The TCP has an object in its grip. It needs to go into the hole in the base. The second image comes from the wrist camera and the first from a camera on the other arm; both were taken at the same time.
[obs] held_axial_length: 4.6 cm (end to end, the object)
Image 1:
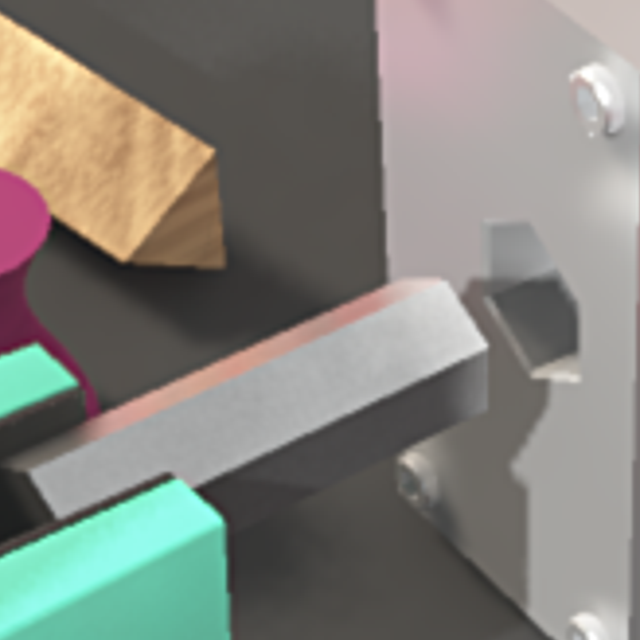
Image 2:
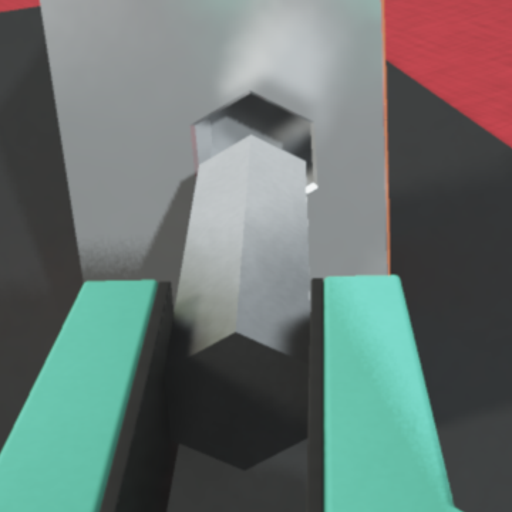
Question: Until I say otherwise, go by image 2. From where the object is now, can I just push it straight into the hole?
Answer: No. Swing the object's rear end 3° to the left and 2° away from the viewer, pivoting on its tip. Move the object 1 mm to the left. Then guide it straight in.
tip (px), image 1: (445, 344)
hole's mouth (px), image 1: (529, 300)
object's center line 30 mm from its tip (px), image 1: (185, 466)
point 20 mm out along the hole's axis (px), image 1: (356, 374)
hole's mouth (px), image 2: (254, 156)
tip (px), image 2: (254, 191)
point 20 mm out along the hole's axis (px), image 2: (238, 226)
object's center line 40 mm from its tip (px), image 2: (242, 366)
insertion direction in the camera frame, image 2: [0.04, -0.45, 0.89]
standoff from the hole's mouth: 11 mm
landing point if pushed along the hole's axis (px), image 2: (261, 156)
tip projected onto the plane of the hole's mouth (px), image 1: (534, 305)
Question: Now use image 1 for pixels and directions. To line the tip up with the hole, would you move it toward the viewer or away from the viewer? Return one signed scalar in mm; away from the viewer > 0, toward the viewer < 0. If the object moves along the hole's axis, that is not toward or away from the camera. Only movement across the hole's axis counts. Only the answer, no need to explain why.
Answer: 1
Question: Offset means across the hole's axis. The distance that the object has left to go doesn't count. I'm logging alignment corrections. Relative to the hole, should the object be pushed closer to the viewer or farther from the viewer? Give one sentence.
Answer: It should be pushed farther from the viewer.
